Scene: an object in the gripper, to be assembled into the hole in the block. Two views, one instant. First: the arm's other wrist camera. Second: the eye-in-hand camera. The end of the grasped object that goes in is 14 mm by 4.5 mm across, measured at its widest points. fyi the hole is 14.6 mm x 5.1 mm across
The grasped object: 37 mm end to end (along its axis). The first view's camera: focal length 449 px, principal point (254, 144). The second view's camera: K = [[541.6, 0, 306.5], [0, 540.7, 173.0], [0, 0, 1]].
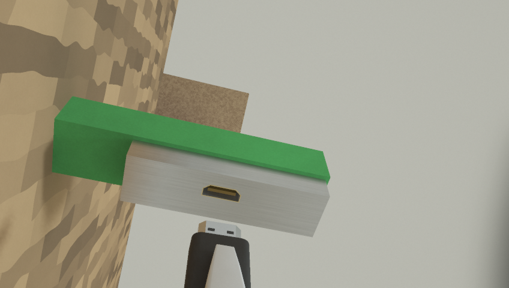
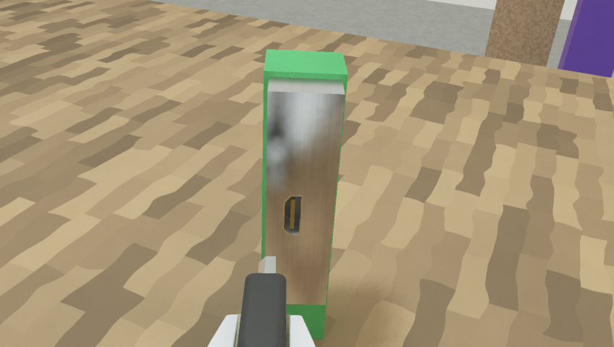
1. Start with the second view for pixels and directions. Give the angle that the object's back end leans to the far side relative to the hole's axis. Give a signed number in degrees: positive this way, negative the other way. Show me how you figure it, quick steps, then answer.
If it were straight, the object would be seen about 41° from end-on
It's seen about 40° from end-on
Its back end leans 41 - 40 = 1° to the near side, so its leading end points to the far side
Answer: -1
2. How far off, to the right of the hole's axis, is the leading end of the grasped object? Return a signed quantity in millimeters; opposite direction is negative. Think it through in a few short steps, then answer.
Leading end at (267, 276), hole at (292, 215)
Gap along the axis ≈ 28.0 mm
Pushed straight in, it lands at (271, 217)
Its miss has a component of 21.0 px left
Scale that way ≈ 3.15 px/mm
Offset = 21.0 / 3.15 = 6.7 mm
Answer: -6.7
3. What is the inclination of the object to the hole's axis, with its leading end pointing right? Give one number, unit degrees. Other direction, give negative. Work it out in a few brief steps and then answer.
Leading end at (267, 276)
20 mm back along its center line: (263, 330)
If it were straight, that would be at (264, 331)
The difference has a component of 0.1 px left
At about 4.16 px/mm, that's 0.1 / 4.16 = 0.0 mm
Its back end leans asin(0.0 / 20) = 0° that way
Answer: 0
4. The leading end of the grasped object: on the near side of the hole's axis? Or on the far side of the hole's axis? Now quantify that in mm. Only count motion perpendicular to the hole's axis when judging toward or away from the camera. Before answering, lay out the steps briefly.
The second view: leading end at (267, 276), hole at (292, 215)
The first view: leading end at (219, 227), hole at (221, 193)
Let g be the gap along the axis, d the offset away from the second view's camera, and s the offset to the right in the second view
s ≈ -6.7 mm
In the second view it looks 16.5 mm out along the axis: 0.57 g + 0.82 d + 0.03 s = 16.5
In the first view it looks 11.2 mm out along the axis: 0.6 g - 0.13 d + 0.79 s = 11.2
Solving: g = 27.7 mm, d = 1.1 mm
Answer: 1.1 mm to the far side
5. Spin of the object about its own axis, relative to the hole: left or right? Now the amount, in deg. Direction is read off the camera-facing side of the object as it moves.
1° left
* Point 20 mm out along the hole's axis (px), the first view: (219, 227)
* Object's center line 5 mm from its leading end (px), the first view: (219, 237)
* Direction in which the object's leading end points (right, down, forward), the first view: [-0.04, -0.51, 0.86]
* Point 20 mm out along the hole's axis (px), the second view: (292, 255)
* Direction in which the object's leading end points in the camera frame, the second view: [-0.02, -0.49, 0.87]
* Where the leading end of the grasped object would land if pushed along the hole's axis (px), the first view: (223, 178)
